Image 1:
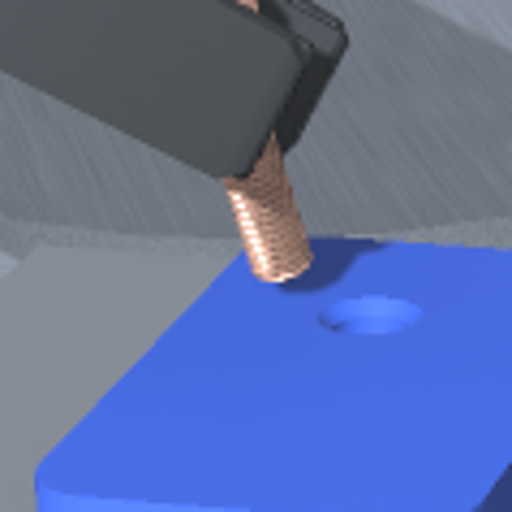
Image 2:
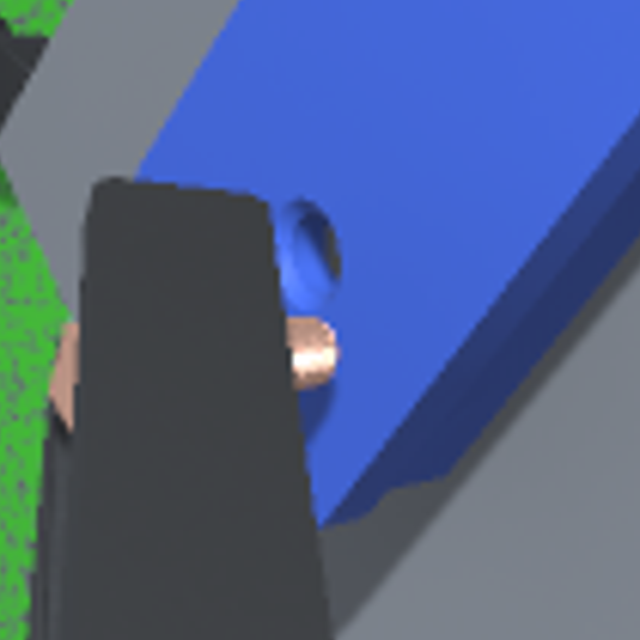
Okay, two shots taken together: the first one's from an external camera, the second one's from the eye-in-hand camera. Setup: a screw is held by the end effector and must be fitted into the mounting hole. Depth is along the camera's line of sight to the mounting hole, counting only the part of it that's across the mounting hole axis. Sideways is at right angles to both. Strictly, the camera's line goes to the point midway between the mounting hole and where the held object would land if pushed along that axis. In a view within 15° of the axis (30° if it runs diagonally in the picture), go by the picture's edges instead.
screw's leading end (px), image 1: (283, 265)
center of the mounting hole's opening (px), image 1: (370, 315)
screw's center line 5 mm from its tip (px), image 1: (266, 212)
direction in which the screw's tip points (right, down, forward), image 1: [0.21, 0.81, 0.55]
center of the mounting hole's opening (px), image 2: (304, 255)
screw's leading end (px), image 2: (310, 350)
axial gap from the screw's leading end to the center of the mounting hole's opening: 3.3 mm
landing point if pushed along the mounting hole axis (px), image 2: (345, 345)
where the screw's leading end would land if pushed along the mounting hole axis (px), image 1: (284, 305)
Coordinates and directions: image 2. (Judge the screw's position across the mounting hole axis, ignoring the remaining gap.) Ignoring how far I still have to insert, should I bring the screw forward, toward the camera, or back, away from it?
I should bring it back.
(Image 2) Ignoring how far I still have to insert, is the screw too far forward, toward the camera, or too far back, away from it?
It's too far forward.
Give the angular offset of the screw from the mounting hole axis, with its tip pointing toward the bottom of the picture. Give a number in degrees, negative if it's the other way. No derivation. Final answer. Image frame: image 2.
1
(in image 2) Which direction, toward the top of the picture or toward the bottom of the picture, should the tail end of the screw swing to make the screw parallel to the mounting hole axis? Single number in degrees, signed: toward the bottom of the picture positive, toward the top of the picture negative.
1
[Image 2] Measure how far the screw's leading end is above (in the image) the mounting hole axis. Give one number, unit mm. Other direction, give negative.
-6.7
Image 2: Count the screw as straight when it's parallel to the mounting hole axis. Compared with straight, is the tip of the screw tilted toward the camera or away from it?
The tip is tilted 18° away from the camera.
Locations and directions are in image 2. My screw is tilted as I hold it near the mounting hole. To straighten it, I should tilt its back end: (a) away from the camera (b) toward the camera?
a
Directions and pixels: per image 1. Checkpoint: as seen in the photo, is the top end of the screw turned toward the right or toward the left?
left
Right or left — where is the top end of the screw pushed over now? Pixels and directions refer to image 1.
It is pushed over to the left.
